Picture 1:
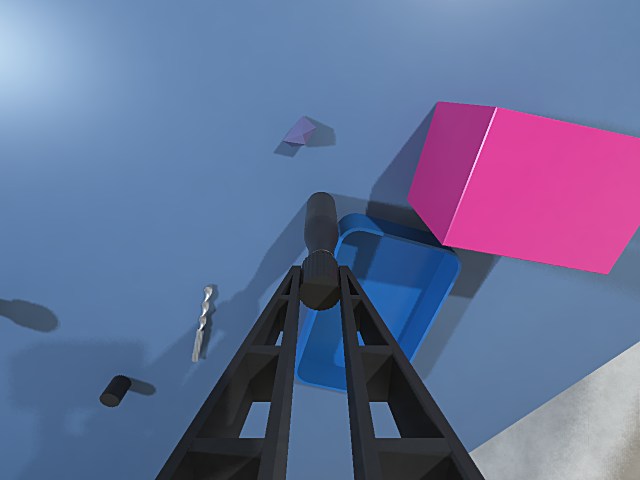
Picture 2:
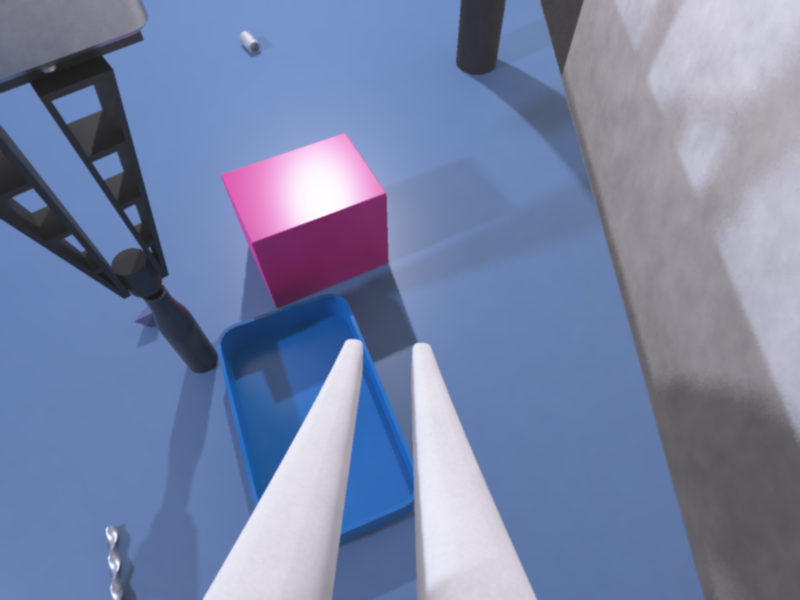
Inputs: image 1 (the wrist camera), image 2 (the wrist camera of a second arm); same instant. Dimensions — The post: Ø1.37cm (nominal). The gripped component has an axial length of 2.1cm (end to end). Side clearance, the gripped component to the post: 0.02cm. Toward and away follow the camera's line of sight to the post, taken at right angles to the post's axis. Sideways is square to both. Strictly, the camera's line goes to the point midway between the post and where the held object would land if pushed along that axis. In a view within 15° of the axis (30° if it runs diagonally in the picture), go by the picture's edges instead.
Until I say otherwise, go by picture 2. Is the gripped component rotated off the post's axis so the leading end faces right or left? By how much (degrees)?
0°

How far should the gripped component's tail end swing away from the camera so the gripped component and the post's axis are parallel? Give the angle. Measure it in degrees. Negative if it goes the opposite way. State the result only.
0

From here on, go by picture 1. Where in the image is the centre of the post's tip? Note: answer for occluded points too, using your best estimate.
[321, 261]

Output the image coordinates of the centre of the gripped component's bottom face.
[320, 268]

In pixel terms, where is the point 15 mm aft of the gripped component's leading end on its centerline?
[320, 285]

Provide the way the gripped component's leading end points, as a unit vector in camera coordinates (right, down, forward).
[0.00, -0.42, 0.91]

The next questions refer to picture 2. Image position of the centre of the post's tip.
[153, 291]

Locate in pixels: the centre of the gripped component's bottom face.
[145, 284]

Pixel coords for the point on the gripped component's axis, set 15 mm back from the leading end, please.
[134, 268]

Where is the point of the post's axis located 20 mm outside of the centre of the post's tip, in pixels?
[138, 271]

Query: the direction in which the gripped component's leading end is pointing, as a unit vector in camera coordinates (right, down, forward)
[0.00, 0.54, 0.84]

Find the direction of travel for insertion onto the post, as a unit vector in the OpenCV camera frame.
[0.00, 0.54, 0.84]

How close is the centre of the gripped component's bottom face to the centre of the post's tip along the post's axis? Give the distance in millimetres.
7.9 mm

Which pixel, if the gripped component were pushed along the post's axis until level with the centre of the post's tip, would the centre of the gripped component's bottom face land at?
[151, 292]

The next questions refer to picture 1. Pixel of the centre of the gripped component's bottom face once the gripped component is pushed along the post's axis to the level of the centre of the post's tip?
[320, 260]
